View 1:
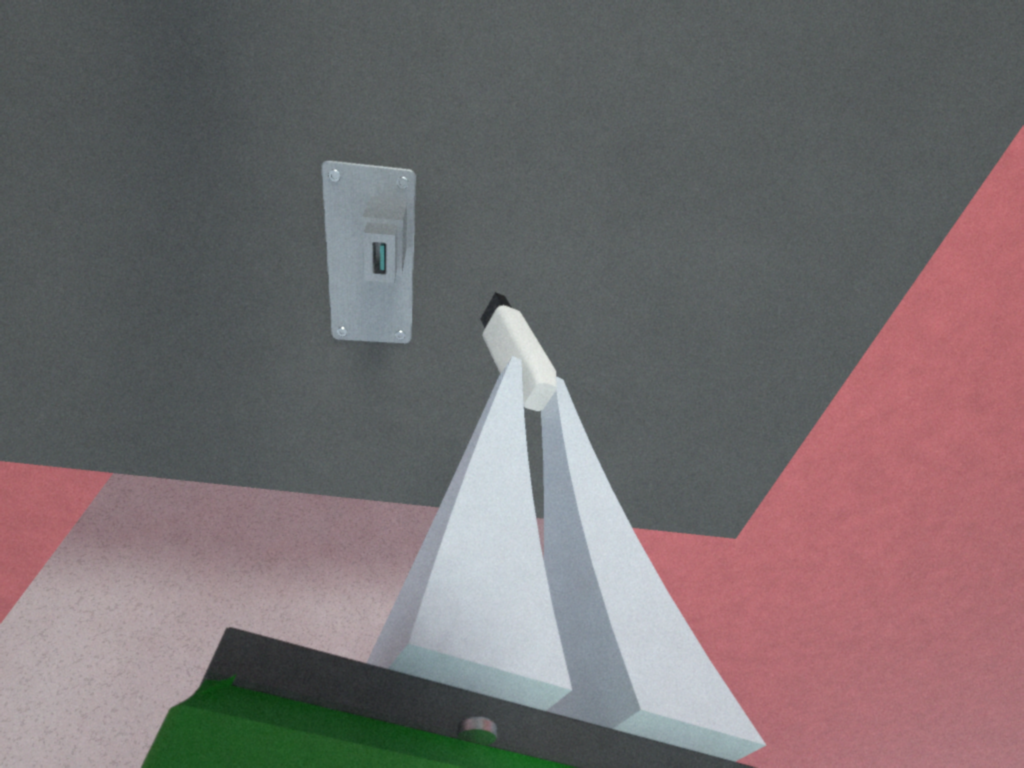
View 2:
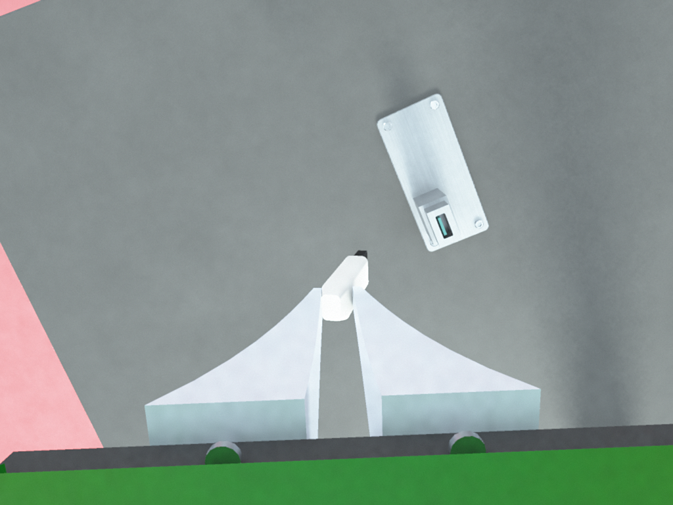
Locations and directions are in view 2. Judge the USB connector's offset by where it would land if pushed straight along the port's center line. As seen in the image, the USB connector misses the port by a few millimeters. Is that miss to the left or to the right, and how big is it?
To the left, 41 mm

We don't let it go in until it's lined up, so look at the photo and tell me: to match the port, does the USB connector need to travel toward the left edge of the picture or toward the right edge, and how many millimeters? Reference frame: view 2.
Toward the right edge, 41 mm

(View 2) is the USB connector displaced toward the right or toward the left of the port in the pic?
toward the left

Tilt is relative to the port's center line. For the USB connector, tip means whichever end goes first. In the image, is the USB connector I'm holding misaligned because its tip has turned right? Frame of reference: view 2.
Yes

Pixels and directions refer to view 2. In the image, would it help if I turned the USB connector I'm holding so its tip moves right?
No

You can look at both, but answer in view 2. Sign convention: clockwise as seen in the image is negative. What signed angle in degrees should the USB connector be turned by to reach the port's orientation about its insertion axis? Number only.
22

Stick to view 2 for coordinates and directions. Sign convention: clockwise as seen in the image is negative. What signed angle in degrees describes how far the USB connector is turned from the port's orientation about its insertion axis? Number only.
-22

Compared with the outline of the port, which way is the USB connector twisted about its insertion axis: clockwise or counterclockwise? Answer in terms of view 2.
It's twisted clockwise.

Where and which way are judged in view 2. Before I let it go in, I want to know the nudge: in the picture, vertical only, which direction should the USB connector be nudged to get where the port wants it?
Up
